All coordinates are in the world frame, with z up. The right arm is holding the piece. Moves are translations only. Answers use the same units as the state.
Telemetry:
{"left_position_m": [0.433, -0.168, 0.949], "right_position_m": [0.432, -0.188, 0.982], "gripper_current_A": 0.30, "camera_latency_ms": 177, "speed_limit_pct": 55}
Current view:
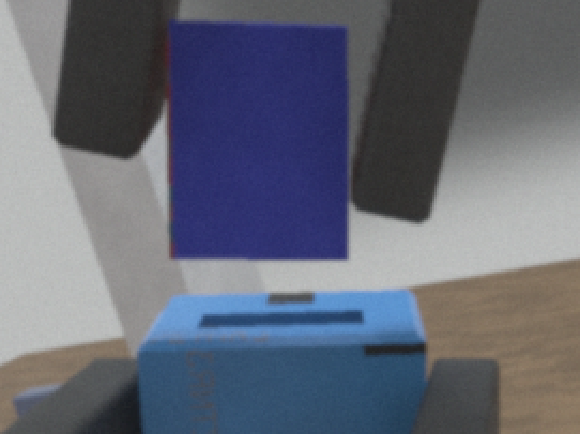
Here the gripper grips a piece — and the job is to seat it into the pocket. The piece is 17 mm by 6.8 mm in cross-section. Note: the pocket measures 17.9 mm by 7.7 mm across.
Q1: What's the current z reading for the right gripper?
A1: 0.982

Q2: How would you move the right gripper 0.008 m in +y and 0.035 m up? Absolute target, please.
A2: [0.432, -0.180, 1.017]
